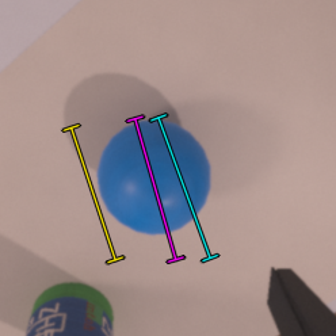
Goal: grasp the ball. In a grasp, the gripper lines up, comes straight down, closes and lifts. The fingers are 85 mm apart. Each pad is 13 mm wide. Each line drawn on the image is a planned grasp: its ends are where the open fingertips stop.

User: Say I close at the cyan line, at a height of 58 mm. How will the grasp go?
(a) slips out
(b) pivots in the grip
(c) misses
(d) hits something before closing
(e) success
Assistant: a
